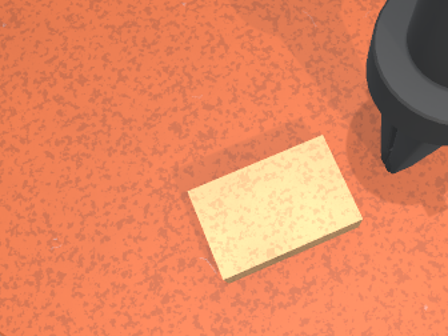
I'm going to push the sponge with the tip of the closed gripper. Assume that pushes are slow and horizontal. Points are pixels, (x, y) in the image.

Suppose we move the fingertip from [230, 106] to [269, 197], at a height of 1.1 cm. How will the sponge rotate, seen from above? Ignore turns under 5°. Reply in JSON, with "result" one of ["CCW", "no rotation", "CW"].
{"result": "no rotation"}
